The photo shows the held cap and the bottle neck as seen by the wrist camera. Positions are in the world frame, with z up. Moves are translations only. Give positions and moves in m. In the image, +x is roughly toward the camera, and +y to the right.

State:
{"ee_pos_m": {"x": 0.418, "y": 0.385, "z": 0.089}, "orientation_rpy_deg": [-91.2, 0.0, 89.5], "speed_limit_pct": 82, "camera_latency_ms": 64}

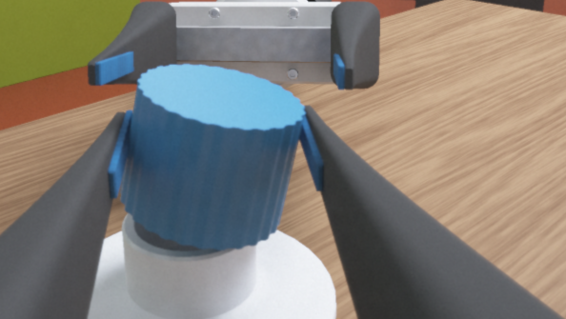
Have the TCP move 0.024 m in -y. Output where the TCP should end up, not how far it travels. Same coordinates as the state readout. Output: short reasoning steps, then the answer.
Now at {"x": 0.418, "y": 0.385, "z": 0.089}
Move by {"x": 0.000, "y": -0.024, "z": 0.000}
x: 0.418 + 0.000 = 0.418
y: 0.385 - 0.024 = 0.361
z: 0.089 + 0.000 = 0.089
Answer: {"x": 0.418, "y": 0.361, "z": 0.089}
